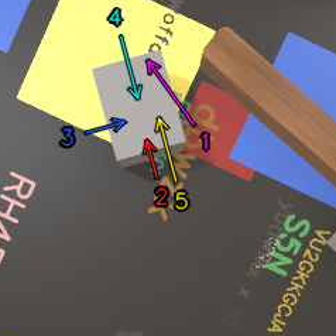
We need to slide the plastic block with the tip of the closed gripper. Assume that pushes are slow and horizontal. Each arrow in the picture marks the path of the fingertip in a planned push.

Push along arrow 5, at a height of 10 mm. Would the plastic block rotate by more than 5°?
Yes
